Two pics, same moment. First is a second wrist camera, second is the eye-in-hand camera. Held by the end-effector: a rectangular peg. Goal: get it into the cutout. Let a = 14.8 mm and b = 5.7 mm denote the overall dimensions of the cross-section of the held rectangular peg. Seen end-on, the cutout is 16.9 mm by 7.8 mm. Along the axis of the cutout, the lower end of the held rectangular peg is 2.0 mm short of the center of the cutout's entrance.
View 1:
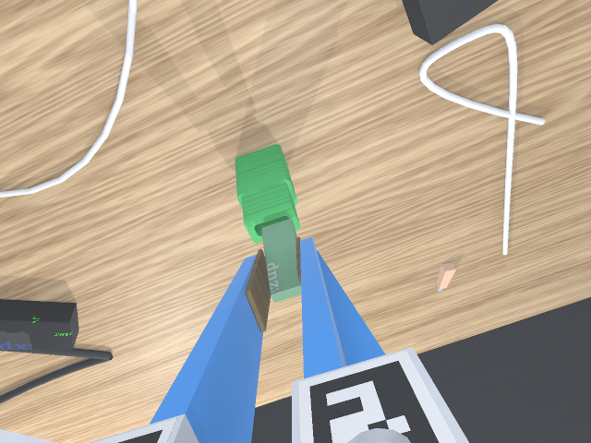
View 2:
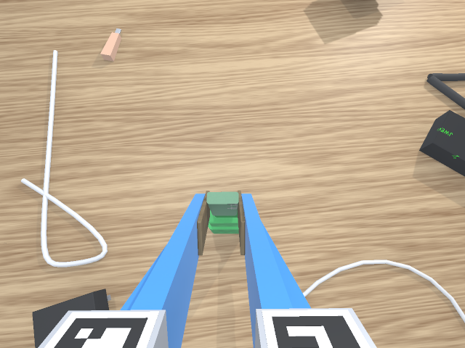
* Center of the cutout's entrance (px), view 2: [228, 211]
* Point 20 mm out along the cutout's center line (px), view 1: [278, 258]
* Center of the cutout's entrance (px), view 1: [272, 226]
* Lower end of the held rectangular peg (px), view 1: [277, 227]
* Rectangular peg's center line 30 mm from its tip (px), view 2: [223, 200]
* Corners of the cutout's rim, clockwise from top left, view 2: [214, 204], [241, 204], [242, 217], [214, 217]
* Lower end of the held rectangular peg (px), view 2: [224, 210]
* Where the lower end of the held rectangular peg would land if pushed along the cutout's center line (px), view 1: [277, 224]
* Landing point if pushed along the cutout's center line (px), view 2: [224, 211]
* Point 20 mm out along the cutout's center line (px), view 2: [227, 204]
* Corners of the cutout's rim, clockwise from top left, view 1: [252, 226], [287, 214], [292, 226], [258, 237]
